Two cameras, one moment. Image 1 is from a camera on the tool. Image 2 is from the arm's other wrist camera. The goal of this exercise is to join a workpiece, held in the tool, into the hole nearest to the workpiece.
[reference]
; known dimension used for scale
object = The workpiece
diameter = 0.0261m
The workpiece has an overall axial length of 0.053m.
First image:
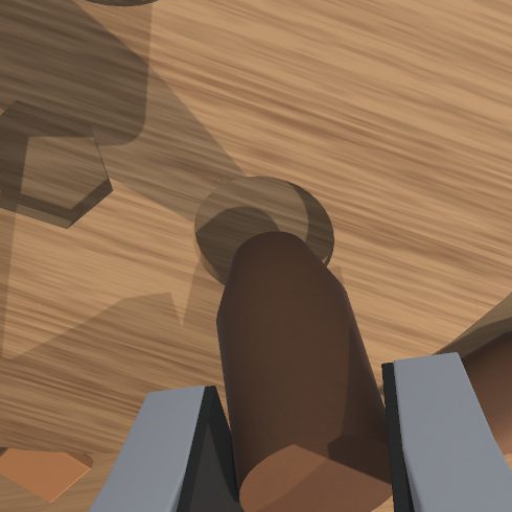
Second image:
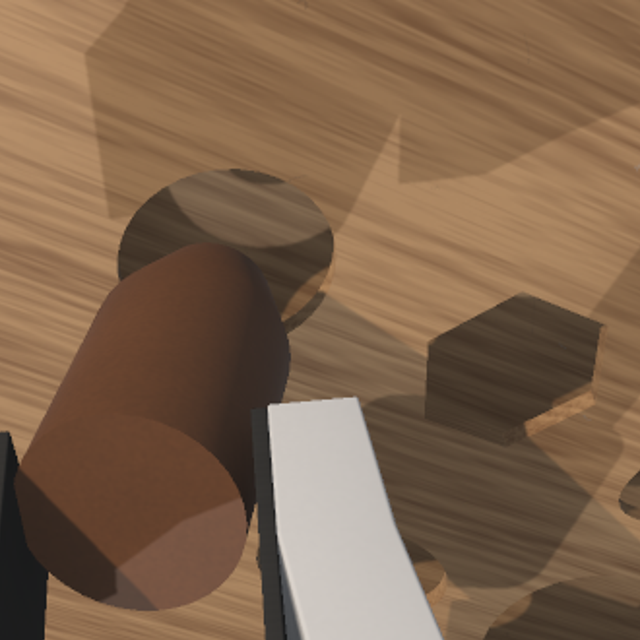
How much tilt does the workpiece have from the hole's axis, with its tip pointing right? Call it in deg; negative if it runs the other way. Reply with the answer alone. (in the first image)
-14
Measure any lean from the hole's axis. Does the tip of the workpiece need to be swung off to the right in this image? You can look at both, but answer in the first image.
Yes.
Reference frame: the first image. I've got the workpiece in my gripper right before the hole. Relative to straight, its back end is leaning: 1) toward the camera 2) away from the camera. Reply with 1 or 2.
2
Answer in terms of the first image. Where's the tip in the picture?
(271,262)
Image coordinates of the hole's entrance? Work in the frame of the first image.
(262,239)
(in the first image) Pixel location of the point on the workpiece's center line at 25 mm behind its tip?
(291,352)
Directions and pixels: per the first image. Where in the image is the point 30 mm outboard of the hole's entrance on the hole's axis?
(248,326)
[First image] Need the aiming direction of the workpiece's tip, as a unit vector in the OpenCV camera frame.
[-0.15, -0.63, 0.76]
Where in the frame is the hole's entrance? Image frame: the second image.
(226,265)
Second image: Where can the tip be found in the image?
(211,298)
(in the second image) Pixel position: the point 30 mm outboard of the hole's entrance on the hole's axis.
(237,402)
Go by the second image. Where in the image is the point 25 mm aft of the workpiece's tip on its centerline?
(176,389)
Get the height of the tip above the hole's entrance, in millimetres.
8.4
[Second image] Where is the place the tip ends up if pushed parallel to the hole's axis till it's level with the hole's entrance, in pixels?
(208,263)
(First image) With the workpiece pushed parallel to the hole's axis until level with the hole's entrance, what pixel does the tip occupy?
(274,240)
